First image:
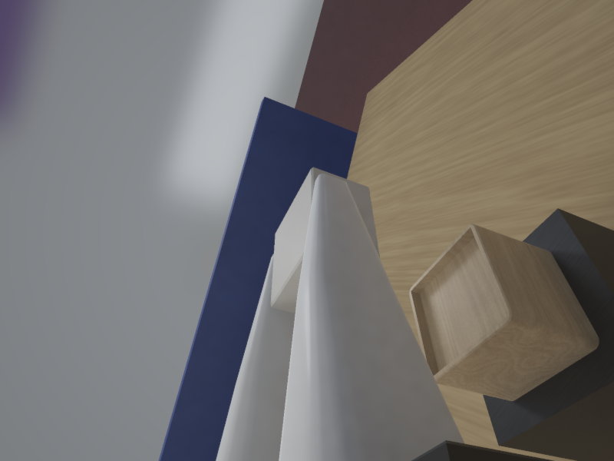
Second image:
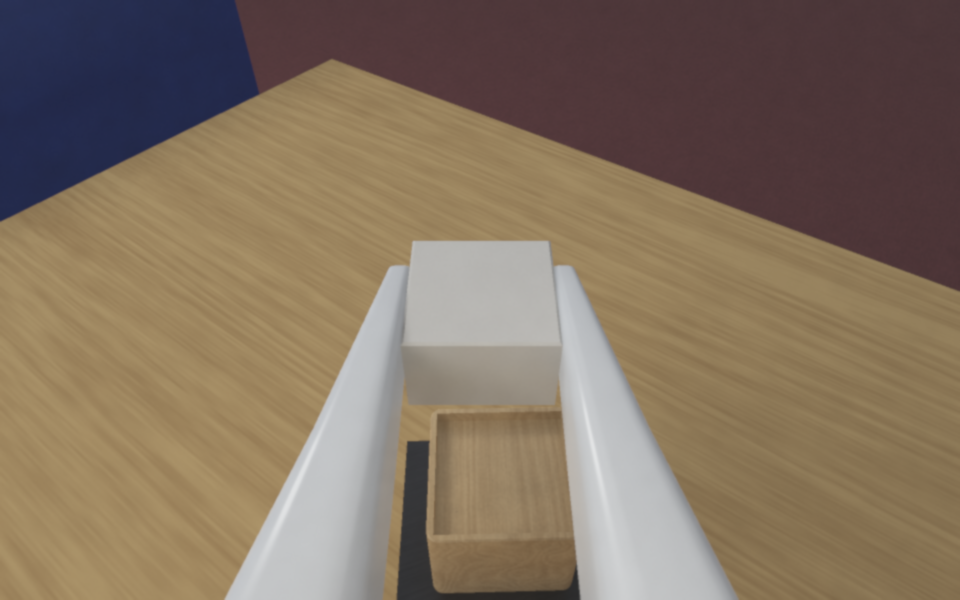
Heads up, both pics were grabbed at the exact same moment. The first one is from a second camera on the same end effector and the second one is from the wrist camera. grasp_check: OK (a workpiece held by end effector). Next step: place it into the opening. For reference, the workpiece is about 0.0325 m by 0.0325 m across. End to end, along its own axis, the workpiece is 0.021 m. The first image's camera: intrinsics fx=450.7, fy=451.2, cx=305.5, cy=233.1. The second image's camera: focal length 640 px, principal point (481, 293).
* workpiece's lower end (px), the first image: (350, 254)
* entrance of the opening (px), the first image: (450, 301)
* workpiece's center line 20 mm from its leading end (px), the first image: (294, 237)
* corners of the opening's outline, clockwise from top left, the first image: (470, 227), (506, 316), (430, 378), (410, 291)
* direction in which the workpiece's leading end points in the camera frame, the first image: [0.92, 0.29, 0.28]
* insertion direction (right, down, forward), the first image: [0.92, 0.29, 0.28]
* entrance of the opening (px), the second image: (502, 468)
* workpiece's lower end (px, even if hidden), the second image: (481, 350)
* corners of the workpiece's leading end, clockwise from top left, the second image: (420, 303), (542, 303), (551, 404), (411, 404)
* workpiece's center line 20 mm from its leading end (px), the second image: (481, 291)
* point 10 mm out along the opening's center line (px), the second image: (503, 447)
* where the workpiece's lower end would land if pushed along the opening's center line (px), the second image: (481, 425)
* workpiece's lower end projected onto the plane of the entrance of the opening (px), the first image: (432, 279)

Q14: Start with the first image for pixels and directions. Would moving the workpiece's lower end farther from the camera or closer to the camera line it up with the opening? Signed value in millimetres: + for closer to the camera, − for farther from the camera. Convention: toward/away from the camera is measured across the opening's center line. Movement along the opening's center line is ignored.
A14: 13.1

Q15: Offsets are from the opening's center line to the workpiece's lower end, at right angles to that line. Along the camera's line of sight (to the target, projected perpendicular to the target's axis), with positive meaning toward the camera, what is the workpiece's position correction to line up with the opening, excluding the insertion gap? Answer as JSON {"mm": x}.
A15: {"mm": 13.1}

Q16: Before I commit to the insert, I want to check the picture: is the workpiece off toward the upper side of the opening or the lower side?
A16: It's off toward the upper side in the picture.

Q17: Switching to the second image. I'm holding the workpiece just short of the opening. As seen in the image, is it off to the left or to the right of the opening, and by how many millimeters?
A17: To the left, 5.8 mm
